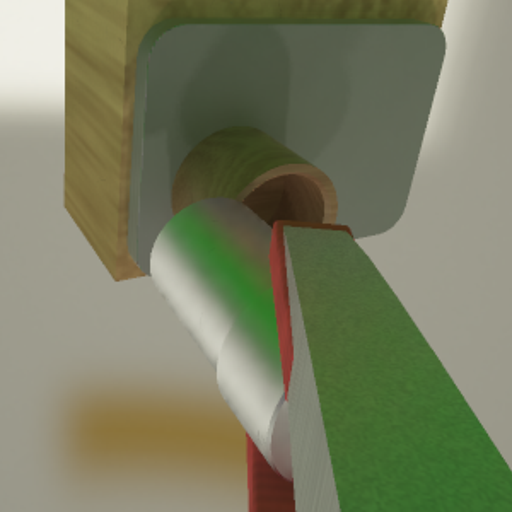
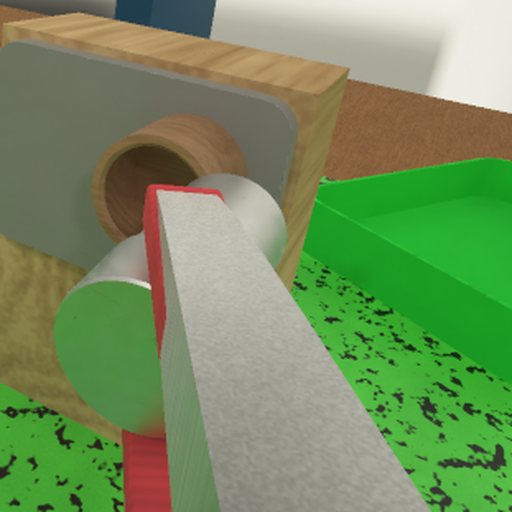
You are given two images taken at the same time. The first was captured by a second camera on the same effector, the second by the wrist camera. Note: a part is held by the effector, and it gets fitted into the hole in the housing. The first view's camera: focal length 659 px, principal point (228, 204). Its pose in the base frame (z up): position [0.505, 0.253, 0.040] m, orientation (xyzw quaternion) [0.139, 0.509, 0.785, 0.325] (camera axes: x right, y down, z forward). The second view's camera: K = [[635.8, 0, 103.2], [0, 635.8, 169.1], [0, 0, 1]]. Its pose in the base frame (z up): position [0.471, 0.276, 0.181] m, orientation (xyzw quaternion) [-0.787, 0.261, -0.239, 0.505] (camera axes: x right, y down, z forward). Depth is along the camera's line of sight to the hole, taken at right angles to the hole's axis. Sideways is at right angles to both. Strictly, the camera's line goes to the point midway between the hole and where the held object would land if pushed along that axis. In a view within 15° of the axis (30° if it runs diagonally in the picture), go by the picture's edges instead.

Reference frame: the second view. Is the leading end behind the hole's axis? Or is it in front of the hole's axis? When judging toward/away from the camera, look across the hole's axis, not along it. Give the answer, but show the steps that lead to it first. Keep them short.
The second view: leading end at (229, 224), hole at (150, 201)
The first view: leading end at (203, 249), hole at (279, 229)
Let g be the gap along the axis, d the offset away from the second view's camera, and s the offset downward in the second view
s ≈ 17.0 mm
In the second view it looks -11.6 mm out along the axis: 0.53 g + 0.84 d - 0.08 s = -11.6
In the first view it looks -10.1 mm out along the axis: 0.72 g - 0.08 d - 0.69 s = -10.1
Solving: g = 0.8 mm, d = -12.7 mm
Answer: In front
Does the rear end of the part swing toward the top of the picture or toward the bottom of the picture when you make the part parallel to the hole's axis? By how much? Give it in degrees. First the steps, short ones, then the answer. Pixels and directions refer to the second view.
Leading end at (229, 224)
50 mm back along its center line: (146, 342)
If it were straight, that would be at (135, 327)
The difference has a component of 18.7 px toward the bottom of the picture
At about 5.96 px/mm, that's 18.7 / 5.96 = 3.1 mm
Its rear end leans asin(3.1 / 50) = 4° that way, so its leading end points toward the top of the picture
Answer: Up, 4°
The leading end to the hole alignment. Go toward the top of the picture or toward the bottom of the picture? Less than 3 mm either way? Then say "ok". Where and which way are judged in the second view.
Up
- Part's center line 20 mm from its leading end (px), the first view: (245, 294)
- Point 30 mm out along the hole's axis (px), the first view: (358, 296)
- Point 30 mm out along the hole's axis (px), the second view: (90, 246)
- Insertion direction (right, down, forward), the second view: [0.49, -0.28, 0.83]
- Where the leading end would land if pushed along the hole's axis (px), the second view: (231, 223)
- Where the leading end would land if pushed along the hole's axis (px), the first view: (202, 247)
